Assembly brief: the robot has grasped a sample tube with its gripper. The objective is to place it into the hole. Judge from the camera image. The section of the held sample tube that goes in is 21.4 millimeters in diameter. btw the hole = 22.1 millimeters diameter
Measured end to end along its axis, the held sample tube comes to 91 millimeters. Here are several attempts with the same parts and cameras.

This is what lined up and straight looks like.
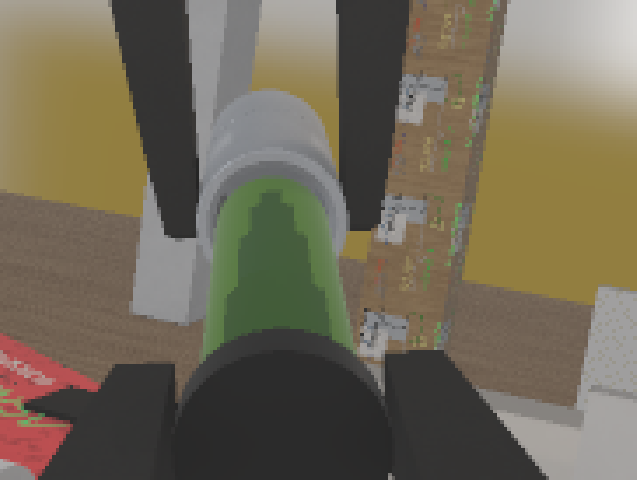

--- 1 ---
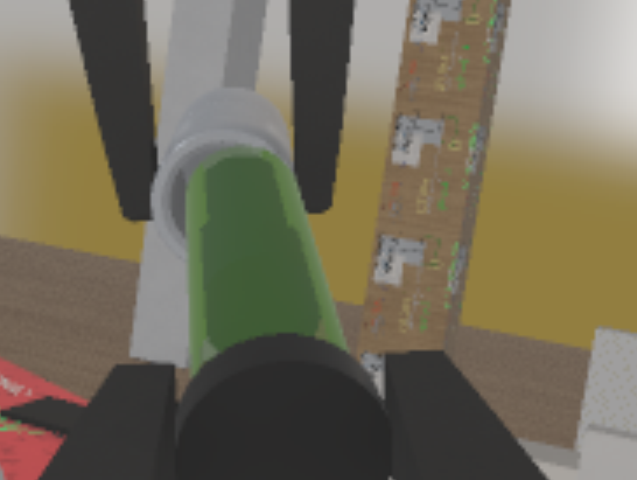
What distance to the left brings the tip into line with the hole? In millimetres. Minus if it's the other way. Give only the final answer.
+3.7
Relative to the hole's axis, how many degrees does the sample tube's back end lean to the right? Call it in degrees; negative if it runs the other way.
+4
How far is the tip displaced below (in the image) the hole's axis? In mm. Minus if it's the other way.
-3.6

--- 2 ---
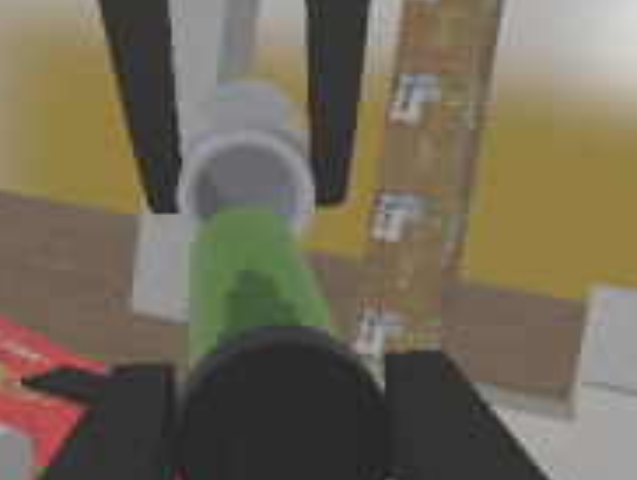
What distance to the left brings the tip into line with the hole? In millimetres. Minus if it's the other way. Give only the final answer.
+0.2
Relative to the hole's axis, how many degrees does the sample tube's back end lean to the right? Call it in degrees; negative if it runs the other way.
+3
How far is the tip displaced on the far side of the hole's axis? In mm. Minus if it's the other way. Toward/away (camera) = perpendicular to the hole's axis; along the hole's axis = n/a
+4.7

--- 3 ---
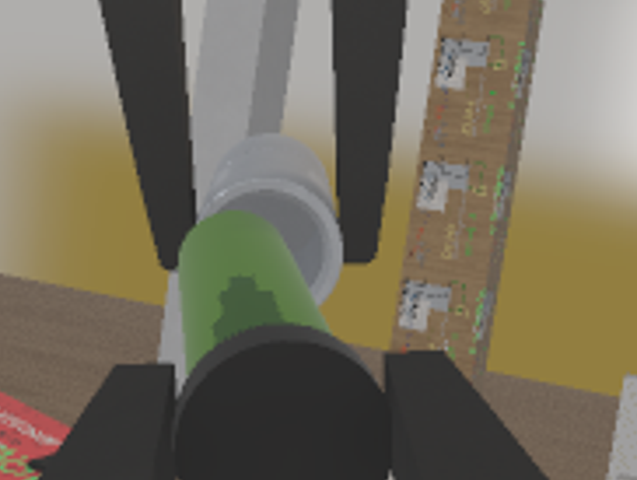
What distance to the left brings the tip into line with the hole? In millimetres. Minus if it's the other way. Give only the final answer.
-6.3
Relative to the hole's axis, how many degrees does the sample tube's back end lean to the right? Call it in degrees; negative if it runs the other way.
+6
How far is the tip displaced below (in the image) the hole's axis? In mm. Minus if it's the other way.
+1.7

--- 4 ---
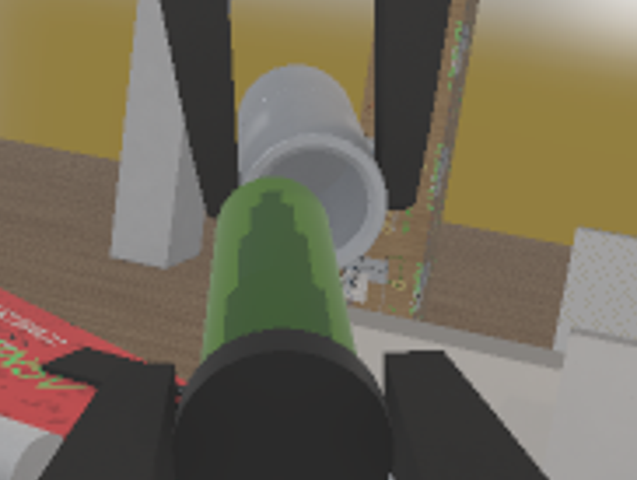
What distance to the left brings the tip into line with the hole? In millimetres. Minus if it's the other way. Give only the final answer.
-8.6
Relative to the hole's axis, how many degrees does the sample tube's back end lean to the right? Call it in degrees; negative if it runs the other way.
-1

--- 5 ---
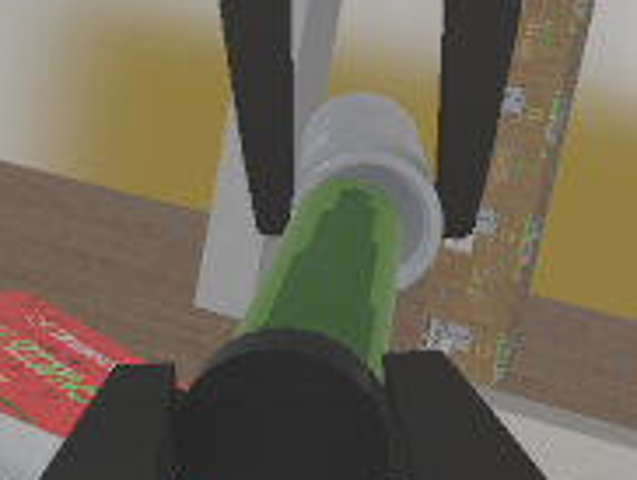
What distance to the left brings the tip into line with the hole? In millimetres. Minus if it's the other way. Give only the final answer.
-3.7
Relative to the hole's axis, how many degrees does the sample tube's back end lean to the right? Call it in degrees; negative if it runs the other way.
-5
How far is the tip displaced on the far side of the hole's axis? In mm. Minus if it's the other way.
-0.3

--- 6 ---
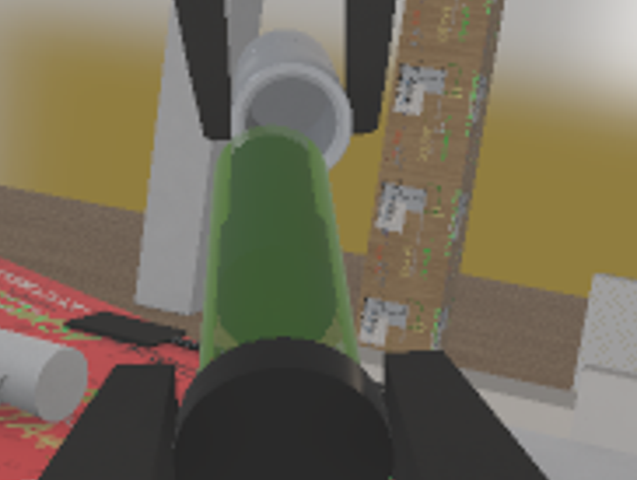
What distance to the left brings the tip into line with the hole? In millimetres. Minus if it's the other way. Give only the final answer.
-5.6
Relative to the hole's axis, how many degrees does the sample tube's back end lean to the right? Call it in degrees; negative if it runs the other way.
0
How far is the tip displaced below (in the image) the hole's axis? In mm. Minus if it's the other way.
-2.6

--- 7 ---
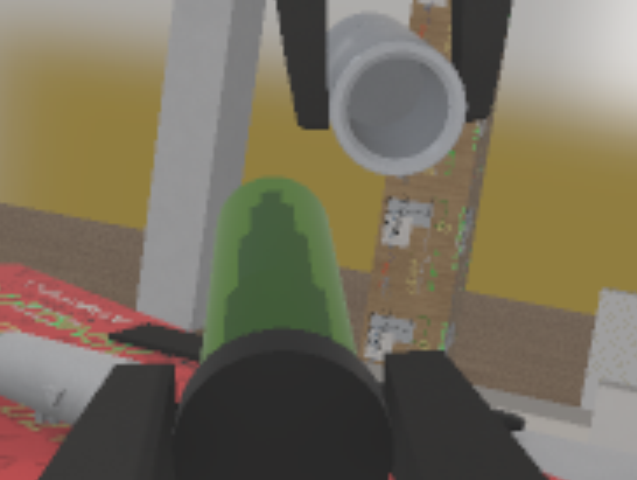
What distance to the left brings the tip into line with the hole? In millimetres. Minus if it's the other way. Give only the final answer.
-27.9
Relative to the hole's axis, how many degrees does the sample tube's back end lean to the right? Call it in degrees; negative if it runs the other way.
0
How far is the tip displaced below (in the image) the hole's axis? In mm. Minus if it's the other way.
+16.8
